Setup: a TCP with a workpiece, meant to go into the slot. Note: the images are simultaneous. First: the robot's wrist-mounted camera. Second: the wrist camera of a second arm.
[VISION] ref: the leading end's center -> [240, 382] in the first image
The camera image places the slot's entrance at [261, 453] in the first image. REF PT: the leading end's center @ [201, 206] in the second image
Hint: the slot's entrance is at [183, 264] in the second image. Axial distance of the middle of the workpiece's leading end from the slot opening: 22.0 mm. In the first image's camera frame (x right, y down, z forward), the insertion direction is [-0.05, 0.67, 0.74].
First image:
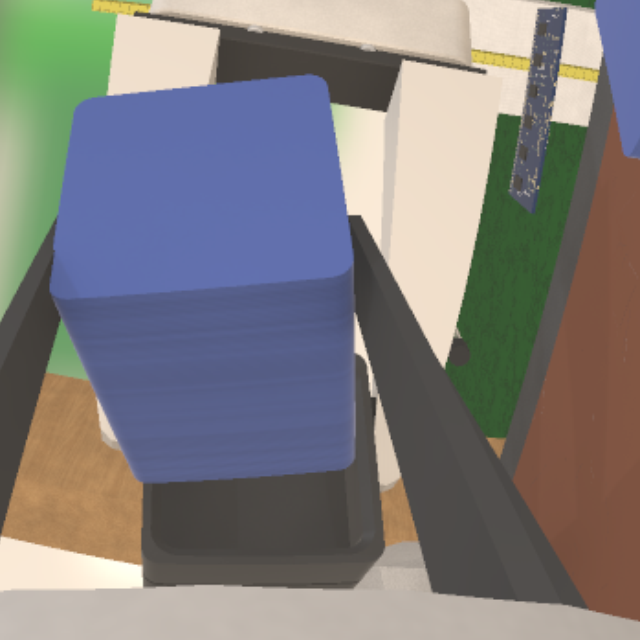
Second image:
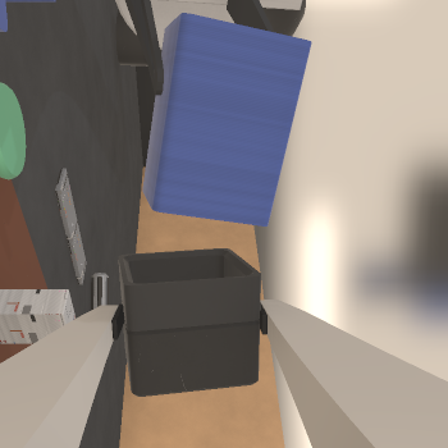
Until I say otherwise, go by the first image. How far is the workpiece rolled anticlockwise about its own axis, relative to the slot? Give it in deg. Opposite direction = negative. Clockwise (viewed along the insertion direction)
0

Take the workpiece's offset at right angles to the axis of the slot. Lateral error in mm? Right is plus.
-7.2 mm

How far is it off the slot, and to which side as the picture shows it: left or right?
7.2 mm to the left

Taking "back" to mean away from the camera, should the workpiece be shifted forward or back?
forward

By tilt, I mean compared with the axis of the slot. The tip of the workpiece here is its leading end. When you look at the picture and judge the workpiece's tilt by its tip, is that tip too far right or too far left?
The tip is too far right.

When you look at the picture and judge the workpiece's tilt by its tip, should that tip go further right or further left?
The tip should go further left.

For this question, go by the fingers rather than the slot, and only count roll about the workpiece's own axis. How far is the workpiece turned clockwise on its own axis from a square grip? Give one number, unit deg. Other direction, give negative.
0

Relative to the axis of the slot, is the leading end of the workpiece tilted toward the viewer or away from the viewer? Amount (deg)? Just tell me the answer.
2° toward

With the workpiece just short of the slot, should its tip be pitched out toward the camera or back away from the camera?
Back away from the camera

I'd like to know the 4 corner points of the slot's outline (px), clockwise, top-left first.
[164, 364], [350, 367], [366, 544], [160, 545]

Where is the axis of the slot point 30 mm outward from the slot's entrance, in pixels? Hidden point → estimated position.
[279, 389]

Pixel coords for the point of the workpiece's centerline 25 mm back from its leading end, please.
[224, 304]

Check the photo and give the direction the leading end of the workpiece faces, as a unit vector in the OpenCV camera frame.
[0.13, 0.72, 0.68]

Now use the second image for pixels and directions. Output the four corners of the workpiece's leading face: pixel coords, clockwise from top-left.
[141, 189], [238, 203], [270, 227], [152, 211]

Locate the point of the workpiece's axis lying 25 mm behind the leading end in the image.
[214, 134]

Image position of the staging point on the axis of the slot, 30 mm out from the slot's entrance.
[181, 183]

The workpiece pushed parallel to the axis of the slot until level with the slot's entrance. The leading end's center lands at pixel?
[201, 266]

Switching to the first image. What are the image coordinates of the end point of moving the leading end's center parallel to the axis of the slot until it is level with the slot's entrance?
[231, 429]

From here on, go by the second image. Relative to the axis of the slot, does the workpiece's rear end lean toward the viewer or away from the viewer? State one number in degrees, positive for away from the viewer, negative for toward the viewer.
-3

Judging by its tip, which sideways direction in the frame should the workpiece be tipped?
Right

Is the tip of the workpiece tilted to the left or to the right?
The tip is tilted to the left.
